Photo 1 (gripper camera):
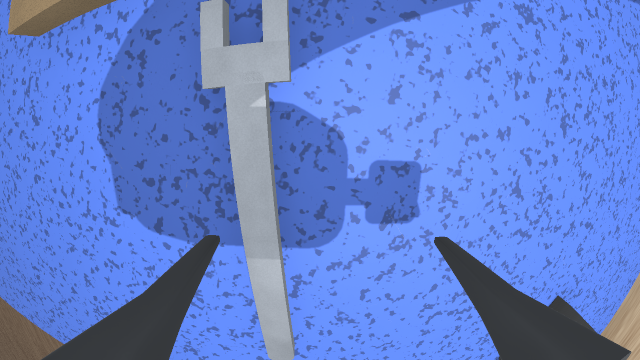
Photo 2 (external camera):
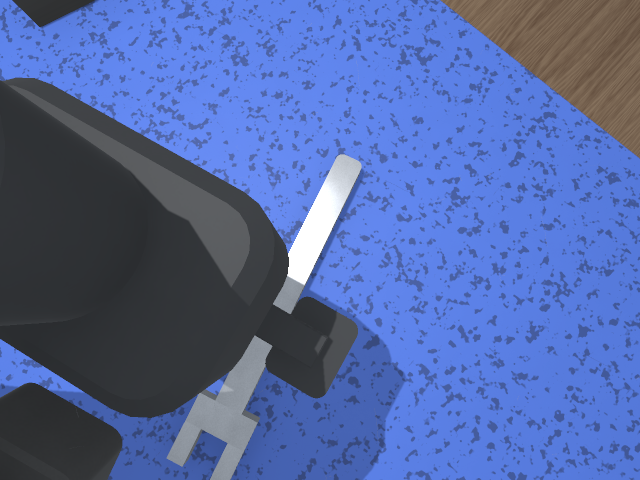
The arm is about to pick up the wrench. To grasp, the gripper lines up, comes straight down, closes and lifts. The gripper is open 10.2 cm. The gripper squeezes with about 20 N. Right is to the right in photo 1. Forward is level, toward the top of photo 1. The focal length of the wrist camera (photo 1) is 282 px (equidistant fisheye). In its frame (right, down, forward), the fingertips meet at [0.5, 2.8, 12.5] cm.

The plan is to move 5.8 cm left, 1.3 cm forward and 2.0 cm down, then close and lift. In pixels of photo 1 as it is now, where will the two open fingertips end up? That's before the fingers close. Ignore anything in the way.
[134, 196] and [313, 202]

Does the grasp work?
Yes
